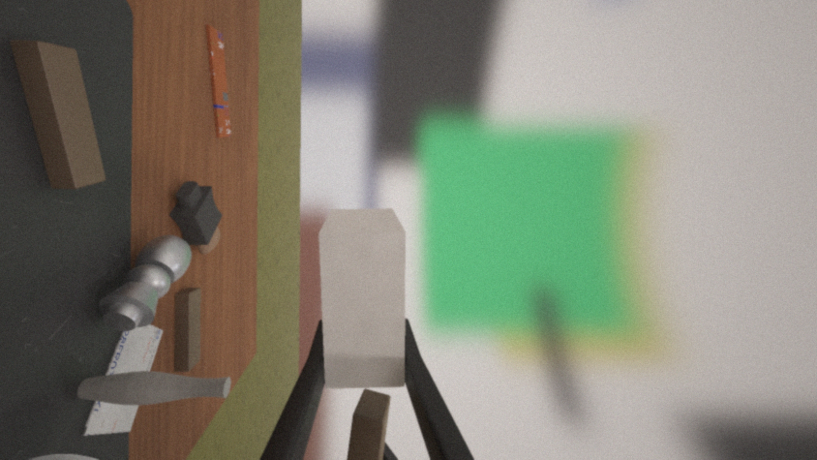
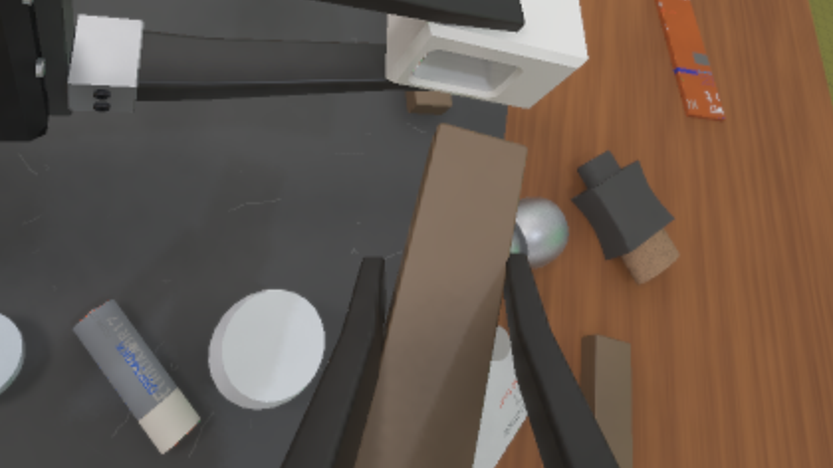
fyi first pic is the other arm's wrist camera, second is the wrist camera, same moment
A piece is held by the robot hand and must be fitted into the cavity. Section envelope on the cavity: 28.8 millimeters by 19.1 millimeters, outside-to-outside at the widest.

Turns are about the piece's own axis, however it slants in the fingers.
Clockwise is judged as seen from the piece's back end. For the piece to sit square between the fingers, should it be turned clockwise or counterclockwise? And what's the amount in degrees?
counterclockwise, 10°
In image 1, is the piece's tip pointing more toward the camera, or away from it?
toward
